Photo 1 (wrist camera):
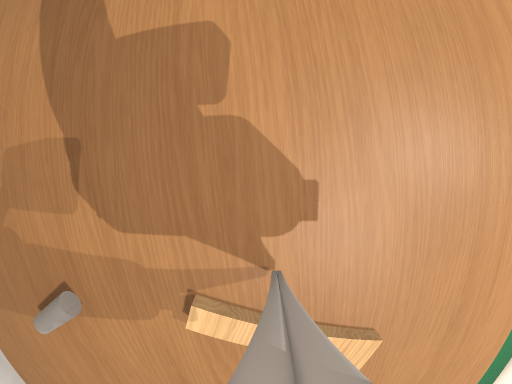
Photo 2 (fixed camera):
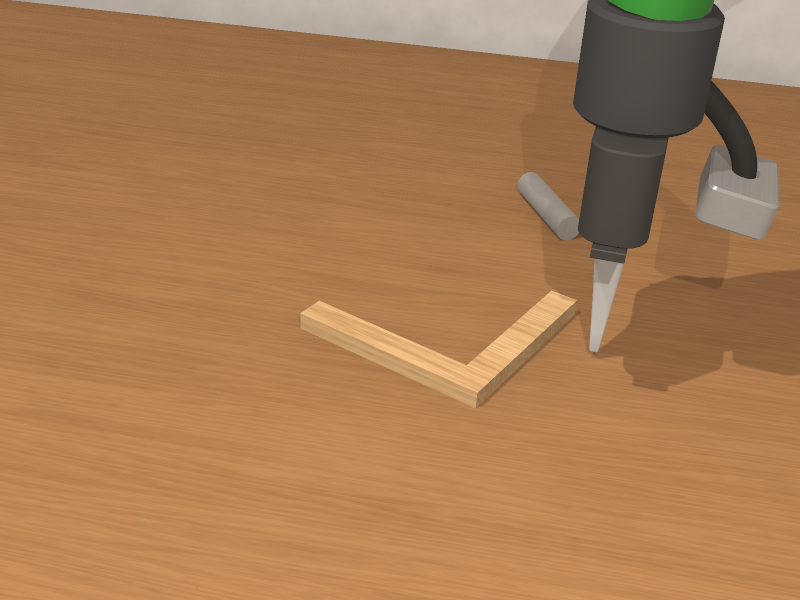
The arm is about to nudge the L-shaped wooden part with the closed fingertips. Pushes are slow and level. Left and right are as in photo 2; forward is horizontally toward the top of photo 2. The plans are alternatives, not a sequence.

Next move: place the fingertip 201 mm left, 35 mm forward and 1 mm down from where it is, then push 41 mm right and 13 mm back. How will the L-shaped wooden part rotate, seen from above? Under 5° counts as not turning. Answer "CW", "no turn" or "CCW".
no turn

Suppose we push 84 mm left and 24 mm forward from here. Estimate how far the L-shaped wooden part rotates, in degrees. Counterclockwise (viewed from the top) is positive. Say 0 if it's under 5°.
22

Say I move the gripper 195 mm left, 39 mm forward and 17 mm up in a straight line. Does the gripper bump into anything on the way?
Yes
